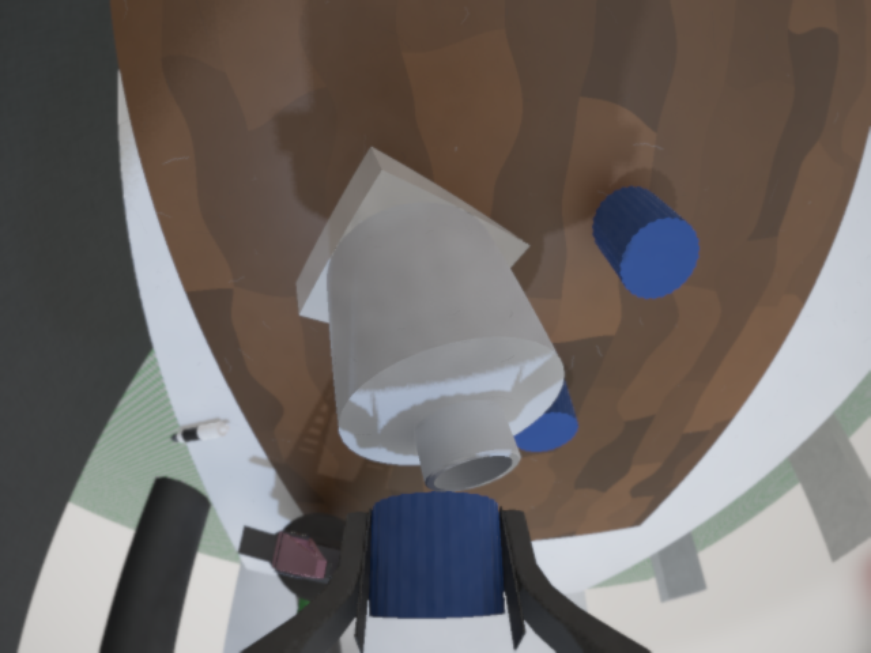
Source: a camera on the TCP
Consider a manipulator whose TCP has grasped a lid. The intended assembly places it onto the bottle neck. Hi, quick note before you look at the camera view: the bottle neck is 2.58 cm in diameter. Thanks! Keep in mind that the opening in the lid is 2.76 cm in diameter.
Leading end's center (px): [435, 509]
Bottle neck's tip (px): [473, 474]
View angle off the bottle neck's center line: 72°
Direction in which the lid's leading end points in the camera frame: [0.00, -0.76, 0.65]
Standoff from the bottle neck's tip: 5.8 mm
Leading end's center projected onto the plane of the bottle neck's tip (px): [430, 489]
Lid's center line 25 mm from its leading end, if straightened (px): [458, 600]

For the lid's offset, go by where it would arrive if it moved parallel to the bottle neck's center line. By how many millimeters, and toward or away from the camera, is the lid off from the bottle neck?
3.3 mm away from the camera.

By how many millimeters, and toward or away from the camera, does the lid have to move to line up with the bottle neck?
3.3 mm toward the camera.

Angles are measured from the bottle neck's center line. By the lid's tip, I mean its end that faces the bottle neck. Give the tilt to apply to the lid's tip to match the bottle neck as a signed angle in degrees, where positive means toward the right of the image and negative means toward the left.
-12°

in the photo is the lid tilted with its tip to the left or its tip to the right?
right
